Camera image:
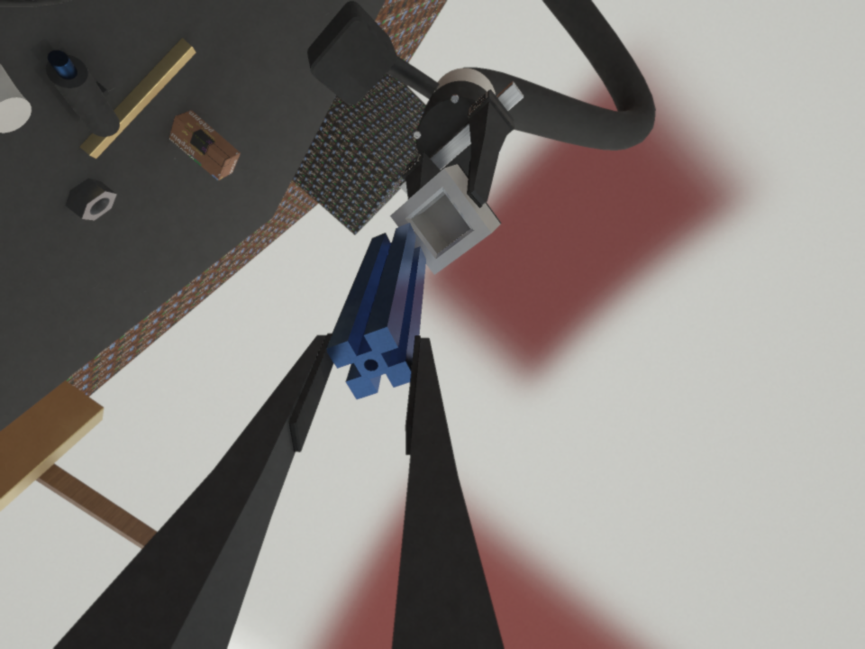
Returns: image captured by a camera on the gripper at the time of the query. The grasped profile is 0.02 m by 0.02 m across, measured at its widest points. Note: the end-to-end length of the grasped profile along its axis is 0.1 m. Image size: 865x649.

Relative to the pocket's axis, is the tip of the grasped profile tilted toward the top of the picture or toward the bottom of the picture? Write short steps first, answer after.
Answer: Tip at (399,248)
50 mm back along its center line: (388,292)
If it were straight, that would be at (350,279)
The difference has a component of 10.9 px toward the bottom of the picture
At about 2.42 px/mm, that's 10.9 / 2.42 = 4.5 mm
Its rear end leans asin(4.5 / 50) = 5° that way, so its tip points toward the top of the picture
Answer: Up
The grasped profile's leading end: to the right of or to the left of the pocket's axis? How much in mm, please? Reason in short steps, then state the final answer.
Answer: Tip at (399,248), pocket at (439,224)
Gap along the axis ≈ 5.0 mm
Pushed straight in, it lands at (403,246)
Its miss has a component of 36.1 px left
Scale that way ≈ 1.94 px/mm
Offset = 36.1 / 1.94 = 18.6 mm
Answer: Left, 18.6 mm
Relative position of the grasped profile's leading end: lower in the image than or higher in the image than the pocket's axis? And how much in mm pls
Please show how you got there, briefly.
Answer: Tip at (399,248), pocket at (439,224)
Gap along the axis ≈ 5.0 mm
Pushed straight in, it lands at (403,246)
Its miss has a component of 24.9 px toward the bottom of the picture
Scale that way ≈ 2.05 px/mm
Offset = 24.9 / 2.05 = 12.1 mm
Answer: Lower, 12.1 mm
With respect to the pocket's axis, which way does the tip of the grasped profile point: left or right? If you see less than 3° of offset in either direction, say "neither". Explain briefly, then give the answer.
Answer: Tip at (399,248)
50 mm back along its center line: (388,292)
If it were straight, that would be at (350,279)
The difference has a component of 35.4 px right
At about 2.32 px/mm, that's 35.4 / 2.32 = 15.3 mm
Its rear end leans asin(15.3 / 50) = 18° that way, so its tip points left
Answer: Left
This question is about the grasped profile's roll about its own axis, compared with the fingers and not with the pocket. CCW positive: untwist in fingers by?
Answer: -24°
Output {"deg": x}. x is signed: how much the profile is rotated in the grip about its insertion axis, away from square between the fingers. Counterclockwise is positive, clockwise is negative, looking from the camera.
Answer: {"deg": 24}
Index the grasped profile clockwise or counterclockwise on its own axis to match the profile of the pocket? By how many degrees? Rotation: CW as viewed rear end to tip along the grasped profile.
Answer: Counterclockwise, 18°
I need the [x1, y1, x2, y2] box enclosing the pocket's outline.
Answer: [409, 191, 469, 254]
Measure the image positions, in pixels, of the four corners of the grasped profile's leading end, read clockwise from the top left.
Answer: (371,237), (409,222), (426,259), (389,273)
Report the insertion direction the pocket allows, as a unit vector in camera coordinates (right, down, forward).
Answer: [0.32, -0.38, 0.87]
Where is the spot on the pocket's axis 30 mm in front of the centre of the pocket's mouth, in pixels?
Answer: (416,238)
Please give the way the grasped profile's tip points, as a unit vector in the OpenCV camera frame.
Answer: [0.02, -0.48, 0.88]
